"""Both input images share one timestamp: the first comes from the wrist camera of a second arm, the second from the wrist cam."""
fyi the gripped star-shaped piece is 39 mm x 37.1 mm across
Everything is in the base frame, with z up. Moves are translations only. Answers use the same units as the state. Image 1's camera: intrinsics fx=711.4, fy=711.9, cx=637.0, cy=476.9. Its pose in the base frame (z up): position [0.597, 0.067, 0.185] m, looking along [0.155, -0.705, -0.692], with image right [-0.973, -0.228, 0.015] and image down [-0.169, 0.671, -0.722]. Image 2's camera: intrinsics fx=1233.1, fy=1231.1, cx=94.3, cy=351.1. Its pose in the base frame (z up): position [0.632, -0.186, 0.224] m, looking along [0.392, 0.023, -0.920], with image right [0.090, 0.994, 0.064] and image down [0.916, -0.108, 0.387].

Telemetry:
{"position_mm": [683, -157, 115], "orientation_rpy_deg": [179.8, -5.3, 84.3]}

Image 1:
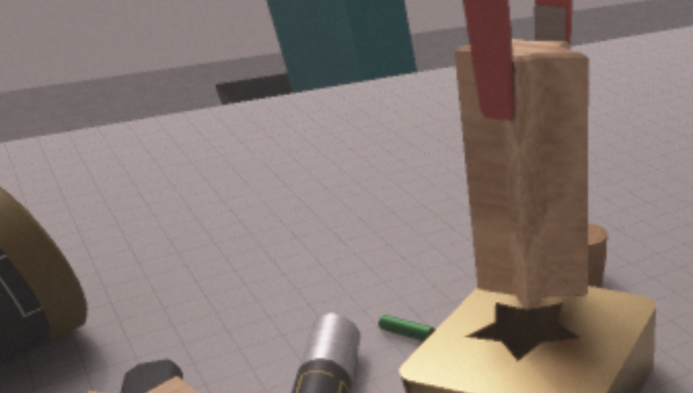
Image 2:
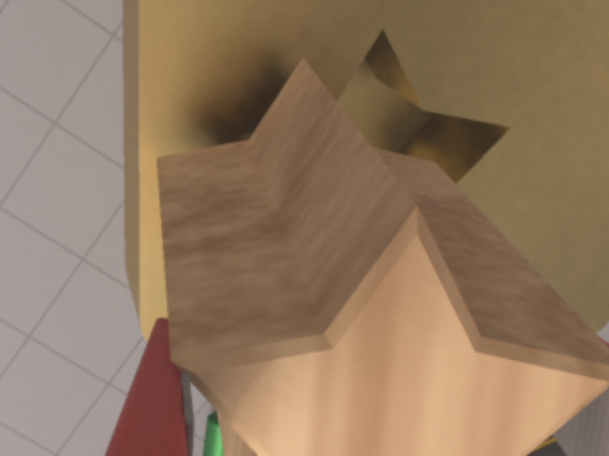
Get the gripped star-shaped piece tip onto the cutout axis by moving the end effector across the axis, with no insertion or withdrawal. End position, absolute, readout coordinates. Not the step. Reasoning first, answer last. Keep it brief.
Now at [683, -157, 115]
Move by [0, 14, 0]
x: 683 + 0 = 683
y: -157 + 14 = -143
z: 115 + 0 = 115
Answer: [683, -143, 115]
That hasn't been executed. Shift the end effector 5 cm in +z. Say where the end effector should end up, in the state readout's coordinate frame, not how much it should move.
[683, -157, 165]
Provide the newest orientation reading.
[179.8, -5.3, 84.3]
